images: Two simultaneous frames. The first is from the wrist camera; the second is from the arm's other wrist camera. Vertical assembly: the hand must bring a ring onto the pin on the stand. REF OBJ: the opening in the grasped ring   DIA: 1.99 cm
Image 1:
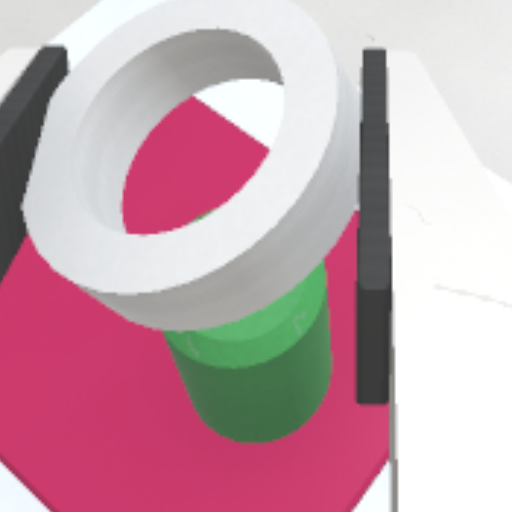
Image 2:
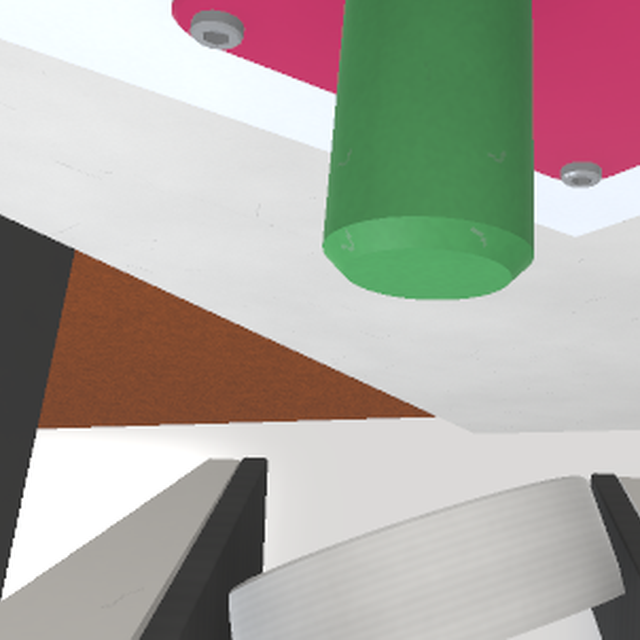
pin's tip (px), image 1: (238, 272)
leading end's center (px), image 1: (219, 171)
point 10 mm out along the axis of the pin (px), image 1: (228, 229)
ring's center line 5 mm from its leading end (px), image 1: (194, 144)
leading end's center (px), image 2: (410, 536)
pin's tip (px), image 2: (427, 276)
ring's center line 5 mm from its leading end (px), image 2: (429, 604)
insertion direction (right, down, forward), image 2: [0.04, -0.90, 0.44]
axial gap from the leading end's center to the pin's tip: 21.4 mm
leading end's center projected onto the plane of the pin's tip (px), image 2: (422, 276)
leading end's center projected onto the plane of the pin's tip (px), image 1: (242, 272)

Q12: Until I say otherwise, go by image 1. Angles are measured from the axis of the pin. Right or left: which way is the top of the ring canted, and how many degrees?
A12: Left, 19 degrees

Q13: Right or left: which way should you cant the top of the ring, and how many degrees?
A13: Right, 19 degrees
